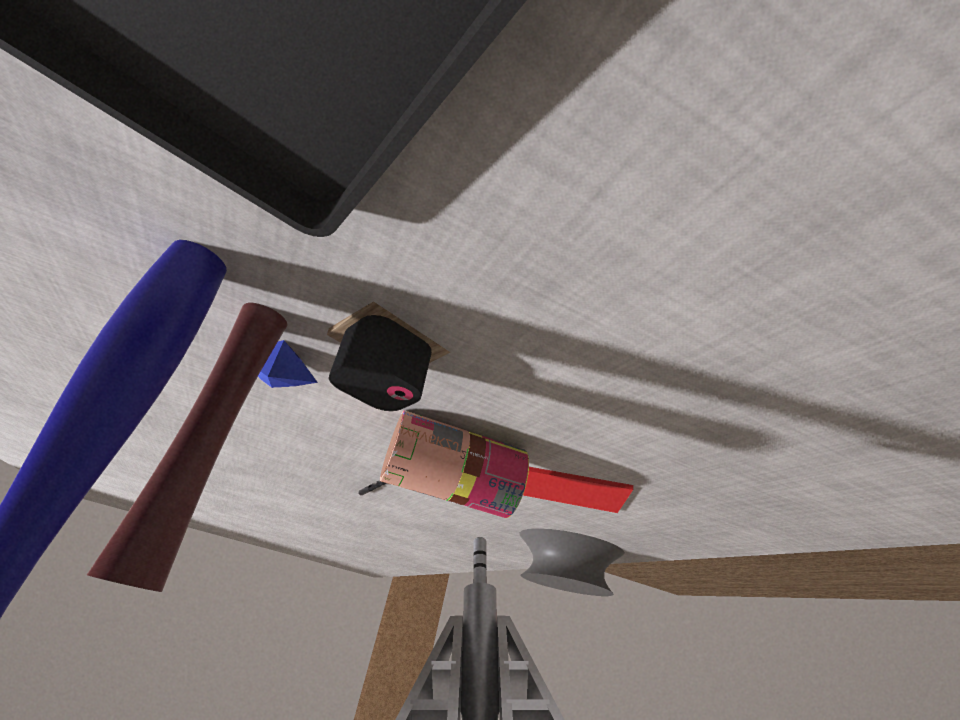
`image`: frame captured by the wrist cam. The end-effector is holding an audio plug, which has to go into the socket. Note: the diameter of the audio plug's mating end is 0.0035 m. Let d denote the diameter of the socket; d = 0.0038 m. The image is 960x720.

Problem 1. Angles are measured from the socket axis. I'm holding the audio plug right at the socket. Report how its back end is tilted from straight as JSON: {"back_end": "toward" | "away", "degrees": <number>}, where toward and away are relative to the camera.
{"back_end": "toward", "degrees": 16}

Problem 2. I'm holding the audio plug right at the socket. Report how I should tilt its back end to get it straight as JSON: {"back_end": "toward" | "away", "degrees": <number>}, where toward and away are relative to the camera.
{"back_end": "away", "degrees": 16}

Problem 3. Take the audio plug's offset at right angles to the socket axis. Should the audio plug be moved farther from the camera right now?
Yes

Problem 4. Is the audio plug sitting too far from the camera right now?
No

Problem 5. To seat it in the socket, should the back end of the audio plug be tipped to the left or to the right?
left

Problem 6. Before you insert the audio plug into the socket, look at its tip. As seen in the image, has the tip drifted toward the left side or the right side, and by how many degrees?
The left side, 5 degrees

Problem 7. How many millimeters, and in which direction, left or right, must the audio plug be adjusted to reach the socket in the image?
32 mm, left

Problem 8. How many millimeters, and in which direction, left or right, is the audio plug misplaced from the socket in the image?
32 mm, right

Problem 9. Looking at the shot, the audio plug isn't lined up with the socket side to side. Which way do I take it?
Left
